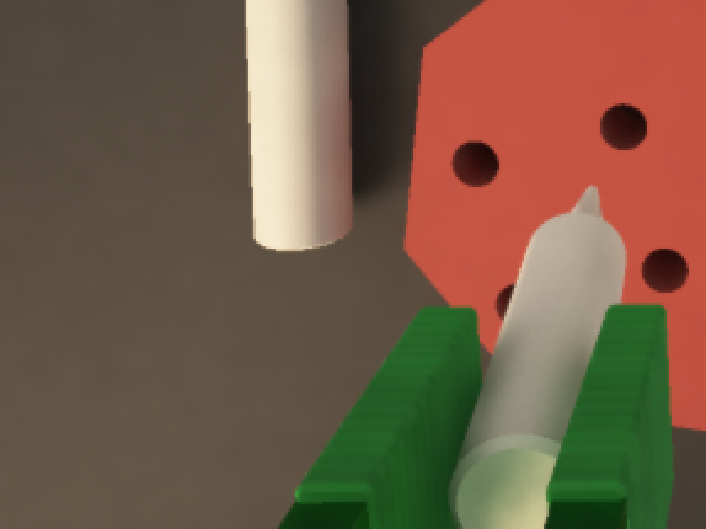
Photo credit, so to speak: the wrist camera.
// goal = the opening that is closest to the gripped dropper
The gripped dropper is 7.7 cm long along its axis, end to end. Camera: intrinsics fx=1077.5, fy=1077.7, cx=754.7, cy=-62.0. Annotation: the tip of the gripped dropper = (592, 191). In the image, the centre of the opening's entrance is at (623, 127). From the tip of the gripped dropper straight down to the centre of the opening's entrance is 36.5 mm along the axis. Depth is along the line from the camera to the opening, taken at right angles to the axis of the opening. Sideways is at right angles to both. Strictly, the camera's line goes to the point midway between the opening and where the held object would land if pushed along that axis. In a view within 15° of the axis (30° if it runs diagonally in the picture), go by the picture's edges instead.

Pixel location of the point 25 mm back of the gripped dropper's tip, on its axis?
(576, 261)
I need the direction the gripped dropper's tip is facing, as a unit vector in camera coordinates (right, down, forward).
[-0.05, -0.20, 0.98]
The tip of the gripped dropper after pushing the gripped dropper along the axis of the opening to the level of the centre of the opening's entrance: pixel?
(623, 127)
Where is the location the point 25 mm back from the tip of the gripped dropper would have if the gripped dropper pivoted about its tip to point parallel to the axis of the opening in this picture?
(563, 251)
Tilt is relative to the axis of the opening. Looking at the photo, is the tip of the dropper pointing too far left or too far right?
It's pointing too far left.
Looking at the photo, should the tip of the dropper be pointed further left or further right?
It should be pointed further right.
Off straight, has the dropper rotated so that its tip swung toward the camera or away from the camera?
Toward the camera
